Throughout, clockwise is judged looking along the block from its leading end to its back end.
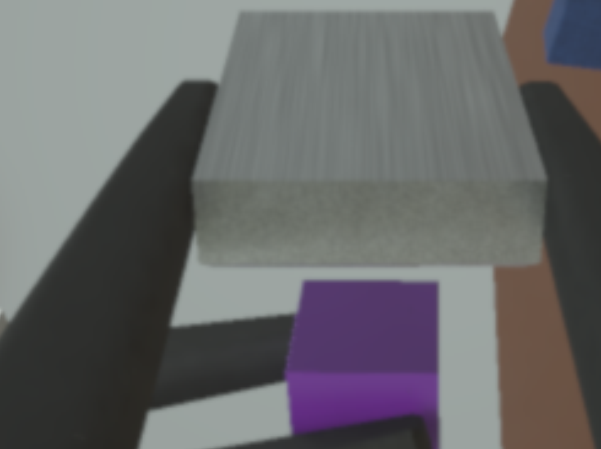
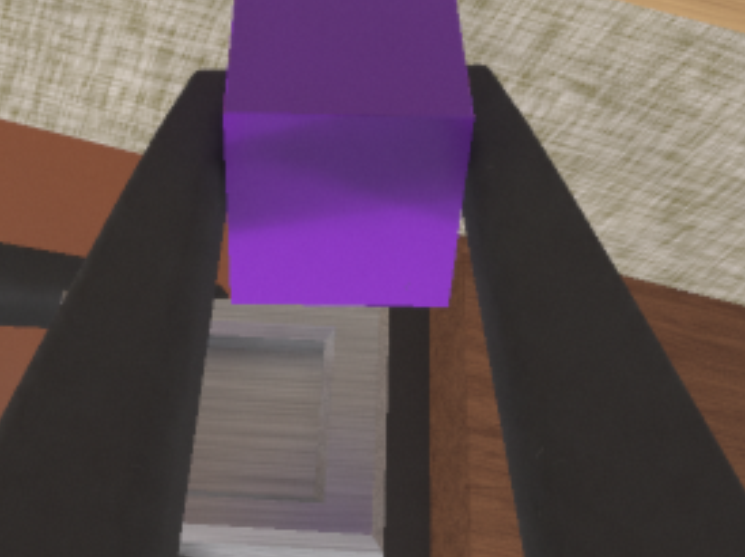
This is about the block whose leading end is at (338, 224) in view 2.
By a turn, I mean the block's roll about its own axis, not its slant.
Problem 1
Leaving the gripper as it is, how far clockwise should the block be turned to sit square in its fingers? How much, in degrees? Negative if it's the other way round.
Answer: 0
